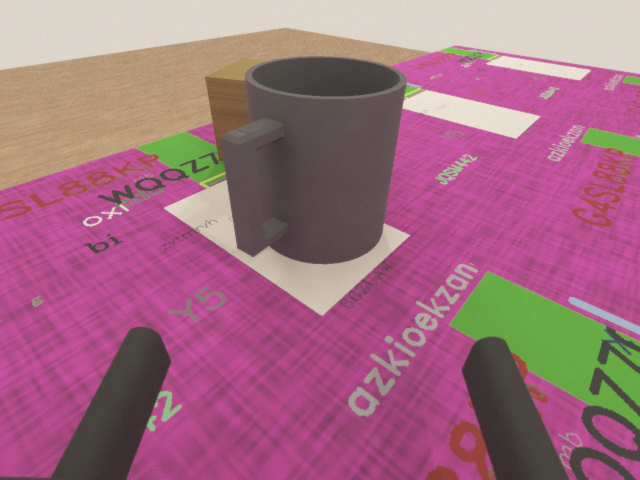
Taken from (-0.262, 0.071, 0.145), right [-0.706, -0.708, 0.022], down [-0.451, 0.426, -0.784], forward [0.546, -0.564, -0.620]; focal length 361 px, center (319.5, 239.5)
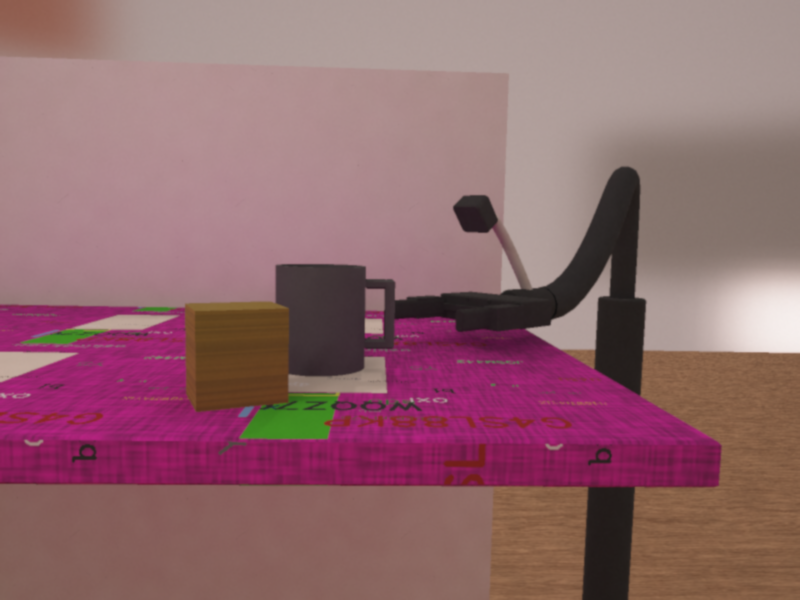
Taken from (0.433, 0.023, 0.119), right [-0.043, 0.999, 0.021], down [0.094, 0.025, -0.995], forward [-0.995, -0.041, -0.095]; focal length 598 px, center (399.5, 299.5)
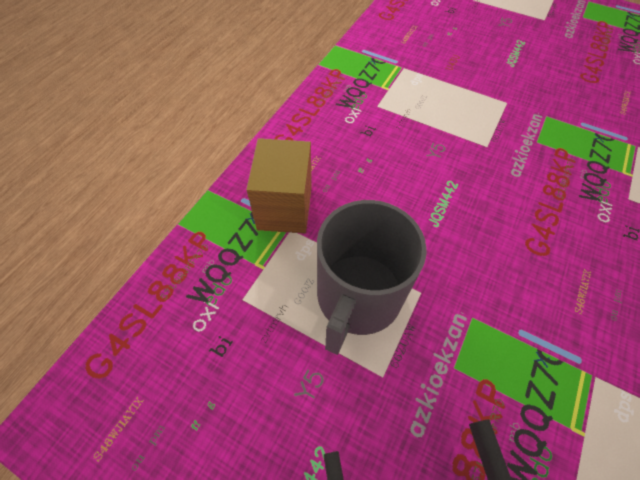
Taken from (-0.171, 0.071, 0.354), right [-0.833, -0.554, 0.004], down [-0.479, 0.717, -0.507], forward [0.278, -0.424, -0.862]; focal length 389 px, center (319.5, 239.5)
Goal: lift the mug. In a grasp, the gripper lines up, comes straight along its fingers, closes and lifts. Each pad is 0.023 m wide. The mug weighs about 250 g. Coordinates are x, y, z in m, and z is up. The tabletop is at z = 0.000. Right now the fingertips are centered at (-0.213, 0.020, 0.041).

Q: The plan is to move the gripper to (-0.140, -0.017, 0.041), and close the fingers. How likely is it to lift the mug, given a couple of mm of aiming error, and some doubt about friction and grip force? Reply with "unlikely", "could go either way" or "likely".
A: could go either way

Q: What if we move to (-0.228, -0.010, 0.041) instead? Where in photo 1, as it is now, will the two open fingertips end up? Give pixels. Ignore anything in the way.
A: (265, 325) and (546, 333)

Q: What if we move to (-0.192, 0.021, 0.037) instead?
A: (140, 322) and (409, 329)

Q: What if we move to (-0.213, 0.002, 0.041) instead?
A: (212, 319) and (489, 326)

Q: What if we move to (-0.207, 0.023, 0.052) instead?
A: (140, 323) and (454, 332)

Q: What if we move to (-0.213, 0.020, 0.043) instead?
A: (165, 344) and (467, 352)

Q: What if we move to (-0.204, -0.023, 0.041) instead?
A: (254, 273) and (496, 280)

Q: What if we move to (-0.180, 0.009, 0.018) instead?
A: (167, 318) and (394, 325)
